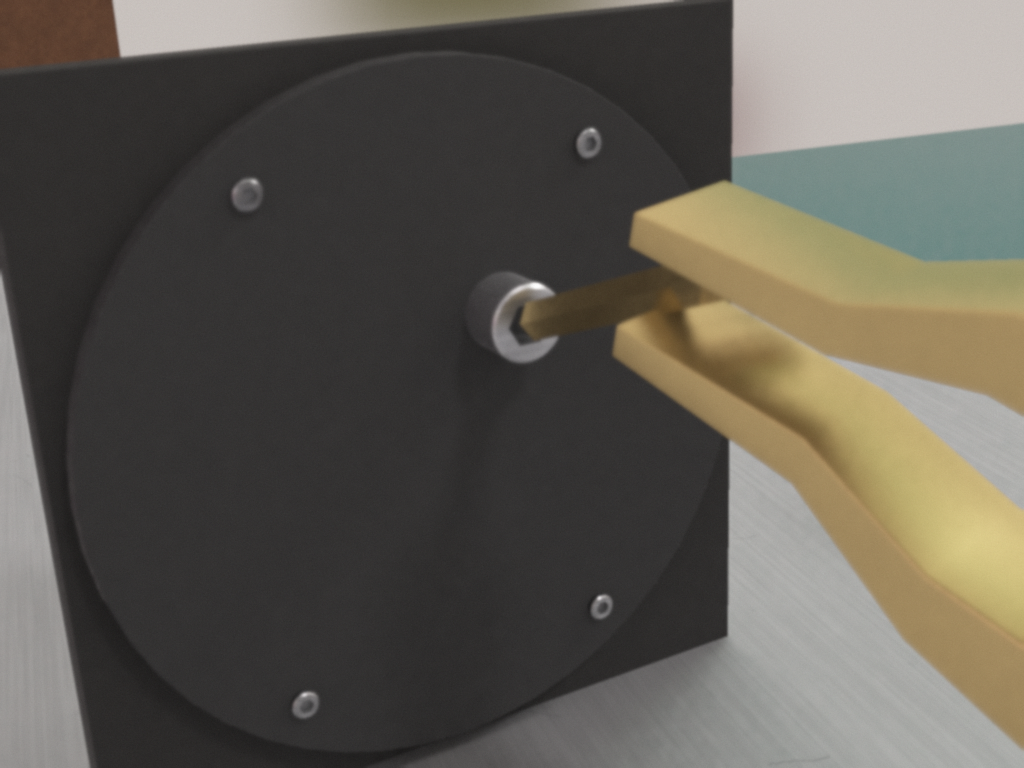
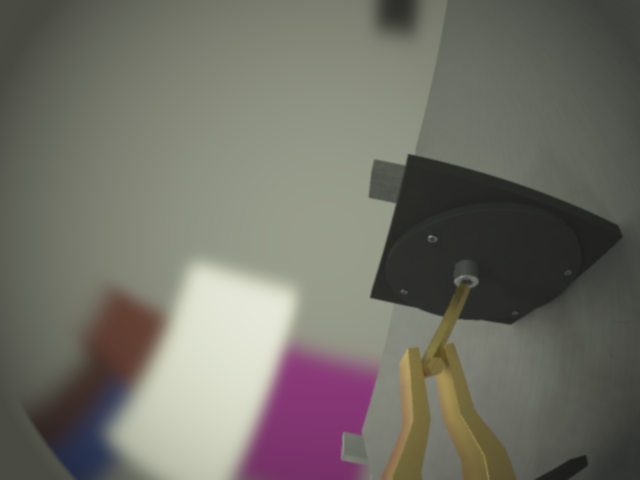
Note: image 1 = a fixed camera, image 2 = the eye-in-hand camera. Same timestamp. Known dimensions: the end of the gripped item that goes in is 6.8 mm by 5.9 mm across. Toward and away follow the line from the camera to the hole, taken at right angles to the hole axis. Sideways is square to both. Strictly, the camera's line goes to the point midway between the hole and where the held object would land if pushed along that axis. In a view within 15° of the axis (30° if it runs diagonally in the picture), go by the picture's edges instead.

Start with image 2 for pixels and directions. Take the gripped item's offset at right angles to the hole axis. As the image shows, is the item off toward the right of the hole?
No
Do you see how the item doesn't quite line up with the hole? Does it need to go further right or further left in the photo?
It needs to go further right.
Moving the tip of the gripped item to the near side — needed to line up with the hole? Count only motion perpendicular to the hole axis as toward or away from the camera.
no
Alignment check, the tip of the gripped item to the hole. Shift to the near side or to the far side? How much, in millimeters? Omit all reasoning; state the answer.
0.7 mm to the far side
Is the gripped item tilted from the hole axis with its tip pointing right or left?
right
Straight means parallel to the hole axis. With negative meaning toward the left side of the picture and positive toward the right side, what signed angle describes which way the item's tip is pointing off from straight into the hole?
+19°
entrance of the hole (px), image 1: x=529, y=324
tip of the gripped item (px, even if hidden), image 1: x=538, y=320
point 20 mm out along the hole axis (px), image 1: x=600, y=359
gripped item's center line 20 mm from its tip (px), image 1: x=604, y=304
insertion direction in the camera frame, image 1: [-0.49, -0.28, 0.83]
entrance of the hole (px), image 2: x=466, y=282
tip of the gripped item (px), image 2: x=464, y=286
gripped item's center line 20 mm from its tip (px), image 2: x=449, y=320
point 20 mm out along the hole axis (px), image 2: x=465, y=320
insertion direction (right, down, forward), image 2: [0.27, -0.79, 0.55]
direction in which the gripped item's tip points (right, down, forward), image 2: [0.59, -0.67, 0.44]
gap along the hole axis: 2.7 mm
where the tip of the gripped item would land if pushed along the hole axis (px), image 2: x=464, y=281
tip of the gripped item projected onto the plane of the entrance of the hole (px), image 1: x=529, y=315
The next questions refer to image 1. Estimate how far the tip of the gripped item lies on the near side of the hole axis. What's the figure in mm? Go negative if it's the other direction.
0.6
